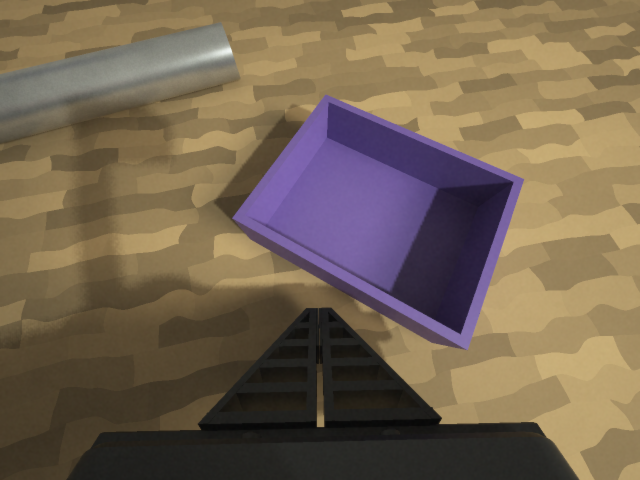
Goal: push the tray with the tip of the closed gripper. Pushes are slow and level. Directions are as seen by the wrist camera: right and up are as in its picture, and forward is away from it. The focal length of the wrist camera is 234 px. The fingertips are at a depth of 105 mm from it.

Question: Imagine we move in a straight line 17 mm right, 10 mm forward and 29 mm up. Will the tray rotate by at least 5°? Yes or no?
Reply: No

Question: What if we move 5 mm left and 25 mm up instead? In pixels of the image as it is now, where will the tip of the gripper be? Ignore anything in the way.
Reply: (308, 261)
